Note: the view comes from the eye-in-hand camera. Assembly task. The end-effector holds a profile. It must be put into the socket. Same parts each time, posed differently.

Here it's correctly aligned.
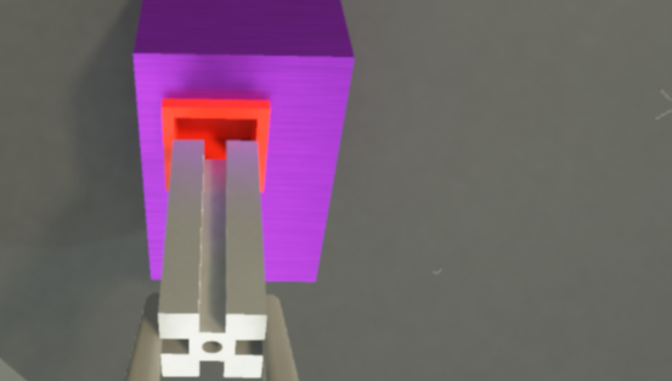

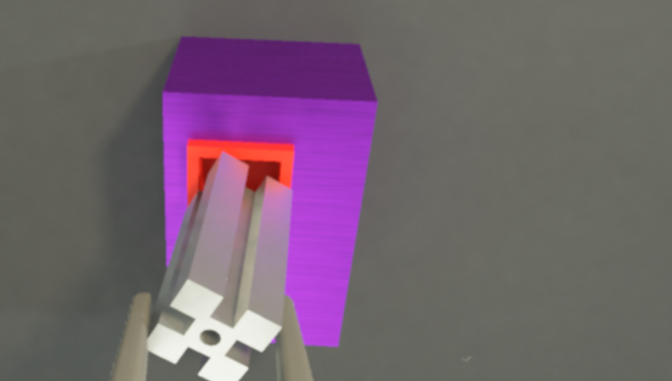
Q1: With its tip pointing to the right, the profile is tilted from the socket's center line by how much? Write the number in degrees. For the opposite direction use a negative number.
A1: 3

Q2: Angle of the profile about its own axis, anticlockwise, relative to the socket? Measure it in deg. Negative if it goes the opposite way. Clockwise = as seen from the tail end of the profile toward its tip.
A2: -27

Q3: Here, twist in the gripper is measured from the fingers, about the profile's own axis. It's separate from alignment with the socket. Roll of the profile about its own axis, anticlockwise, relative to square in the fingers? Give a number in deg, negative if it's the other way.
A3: -28

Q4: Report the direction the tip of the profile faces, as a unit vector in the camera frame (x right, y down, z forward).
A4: [0.12, -0.57, 0.81]

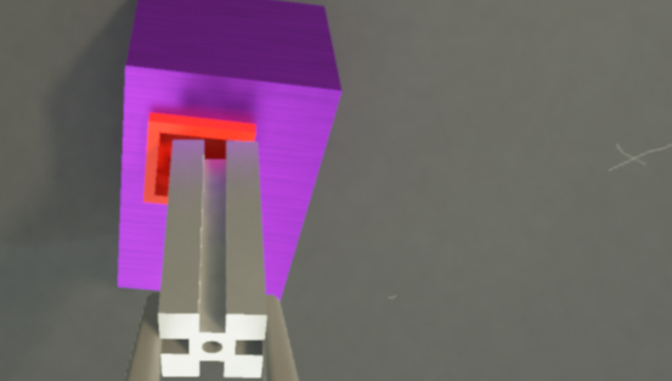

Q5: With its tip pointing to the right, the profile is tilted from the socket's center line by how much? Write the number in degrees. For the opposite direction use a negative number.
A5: 0

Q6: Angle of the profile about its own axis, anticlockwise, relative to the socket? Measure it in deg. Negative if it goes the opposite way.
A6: 6

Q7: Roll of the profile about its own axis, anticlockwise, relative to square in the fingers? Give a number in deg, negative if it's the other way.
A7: 0

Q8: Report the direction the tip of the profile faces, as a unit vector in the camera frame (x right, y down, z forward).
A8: [0.01, -0.73, 0.69]

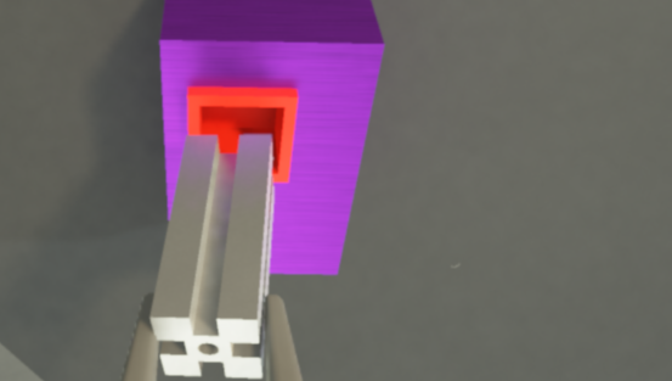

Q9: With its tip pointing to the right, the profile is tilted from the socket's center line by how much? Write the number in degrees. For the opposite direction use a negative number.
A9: 5

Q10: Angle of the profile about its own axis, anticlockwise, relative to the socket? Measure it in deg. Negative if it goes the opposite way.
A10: 6

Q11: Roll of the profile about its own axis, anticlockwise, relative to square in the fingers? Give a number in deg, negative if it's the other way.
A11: 6

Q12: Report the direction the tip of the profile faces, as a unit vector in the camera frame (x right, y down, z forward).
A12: [0.10, -0.76, 0.64]

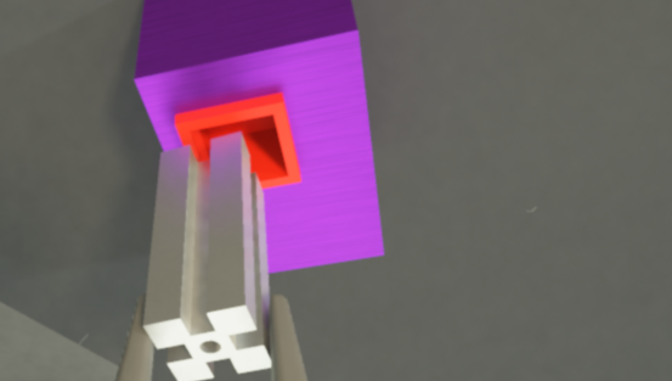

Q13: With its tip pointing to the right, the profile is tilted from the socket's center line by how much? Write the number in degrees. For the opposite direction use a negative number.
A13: 0

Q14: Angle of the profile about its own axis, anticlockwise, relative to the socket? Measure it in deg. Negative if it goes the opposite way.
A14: 4

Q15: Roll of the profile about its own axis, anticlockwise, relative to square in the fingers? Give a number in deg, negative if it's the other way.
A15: 19

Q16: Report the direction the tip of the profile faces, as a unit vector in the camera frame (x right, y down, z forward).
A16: [0.01, -0.73, 0.69]

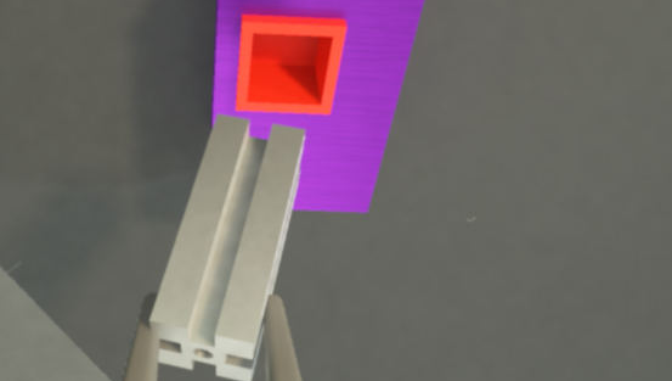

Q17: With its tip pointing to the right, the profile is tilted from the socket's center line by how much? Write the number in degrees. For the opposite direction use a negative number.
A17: 15

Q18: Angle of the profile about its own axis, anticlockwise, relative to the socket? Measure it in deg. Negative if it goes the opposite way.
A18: 2

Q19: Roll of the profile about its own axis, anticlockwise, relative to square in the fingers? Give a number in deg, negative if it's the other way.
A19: 2

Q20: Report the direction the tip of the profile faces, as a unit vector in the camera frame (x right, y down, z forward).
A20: [0.24, -0.84, 0.49]

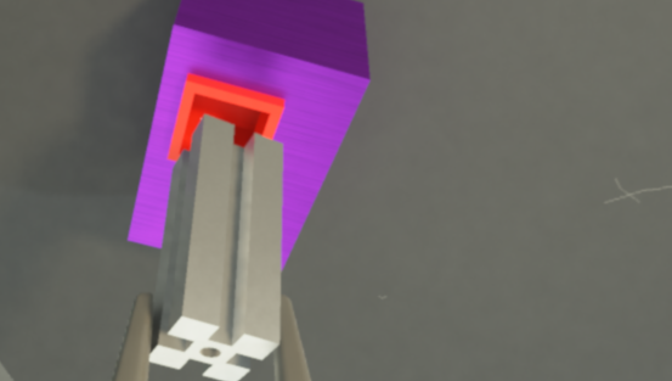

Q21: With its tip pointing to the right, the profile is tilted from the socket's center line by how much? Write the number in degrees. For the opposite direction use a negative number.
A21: -3

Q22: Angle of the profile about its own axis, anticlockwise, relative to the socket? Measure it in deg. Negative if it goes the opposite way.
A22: -11

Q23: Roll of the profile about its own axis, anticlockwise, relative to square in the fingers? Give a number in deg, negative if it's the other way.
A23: -23

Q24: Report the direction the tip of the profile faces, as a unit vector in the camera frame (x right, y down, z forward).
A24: [0.07, -0.82, 0.57]

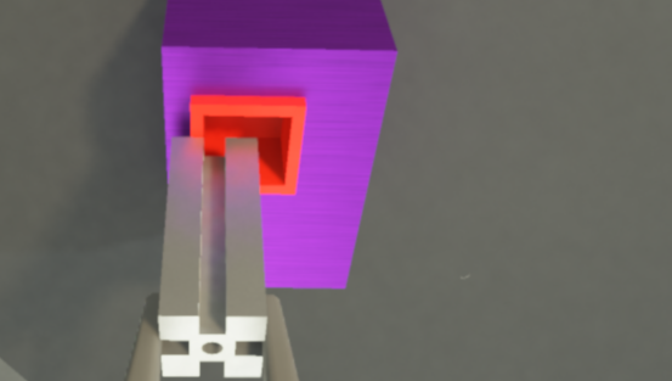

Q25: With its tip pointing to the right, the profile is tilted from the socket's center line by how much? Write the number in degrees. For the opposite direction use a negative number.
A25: 0

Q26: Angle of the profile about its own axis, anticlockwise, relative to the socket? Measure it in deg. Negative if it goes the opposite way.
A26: 0

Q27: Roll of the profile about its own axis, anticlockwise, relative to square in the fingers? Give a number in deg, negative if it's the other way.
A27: 0

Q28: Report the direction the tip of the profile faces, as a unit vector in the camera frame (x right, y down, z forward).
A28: [0.00, -0.74, 0.67]
